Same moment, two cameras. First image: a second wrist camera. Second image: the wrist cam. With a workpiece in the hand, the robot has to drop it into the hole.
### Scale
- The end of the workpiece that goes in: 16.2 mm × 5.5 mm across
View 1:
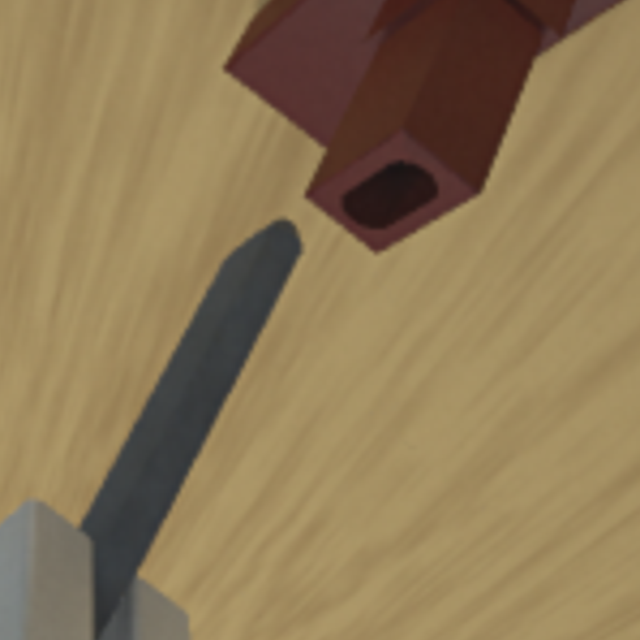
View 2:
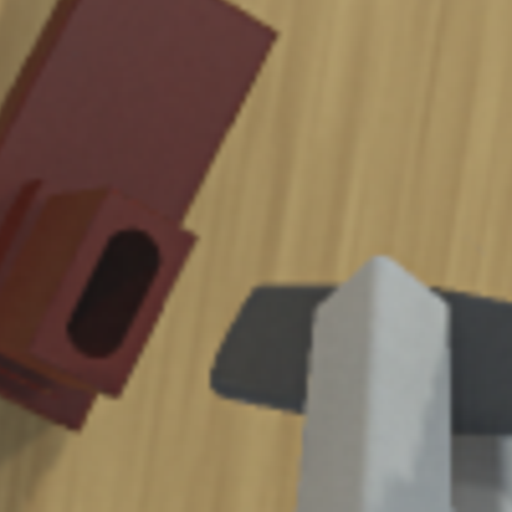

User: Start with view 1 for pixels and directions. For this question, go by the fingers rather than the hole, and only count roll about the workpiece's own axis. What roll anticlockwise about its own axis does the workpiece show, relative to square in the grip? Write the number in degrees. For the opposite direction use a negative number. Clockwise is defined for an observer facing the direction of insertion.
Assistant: 7
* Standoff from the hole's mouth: 18.4 mm
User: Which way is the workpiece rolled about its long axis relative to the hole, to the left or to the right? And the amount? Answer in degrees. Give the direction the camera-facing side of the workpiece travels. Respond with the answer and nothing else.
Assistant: Right, 1 degree
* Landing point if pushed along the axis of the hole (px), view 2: (192, 334)
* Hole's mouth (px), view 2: (114, 293)
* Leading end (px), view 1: (273, 234)
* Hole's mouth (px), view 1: (388, 196)
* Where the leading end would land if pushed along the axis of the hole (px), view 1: (320, 142)
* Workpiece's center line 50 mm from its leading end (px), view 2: (407, 359)
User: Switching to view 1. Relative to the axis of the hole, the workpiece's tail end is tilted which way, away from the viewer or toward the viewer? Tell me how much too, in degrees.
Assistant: 0 degrees
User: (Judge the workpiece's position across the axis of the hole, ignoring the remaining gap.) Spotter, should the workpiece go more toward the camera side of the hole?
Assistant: No
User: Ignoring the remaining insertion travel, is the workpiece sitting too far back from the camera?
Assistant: No.
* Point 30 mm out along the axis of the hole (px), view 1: (316, 353)
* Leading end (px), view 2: (236, 339)
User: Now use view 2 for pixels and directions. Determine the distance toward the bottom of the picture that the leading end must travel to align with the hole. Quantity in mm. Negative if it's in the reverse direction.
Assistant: -4.5
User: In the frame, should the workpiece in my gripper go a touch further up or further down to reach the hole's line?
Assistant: up
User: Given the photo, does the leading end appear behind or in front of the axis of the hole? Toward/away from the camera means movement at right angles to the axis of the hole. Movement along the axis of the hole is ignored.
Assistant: Behind
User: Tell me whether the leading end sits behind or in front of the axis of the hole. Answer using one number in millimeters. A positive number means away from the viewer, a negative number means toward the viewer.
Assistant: 12.0
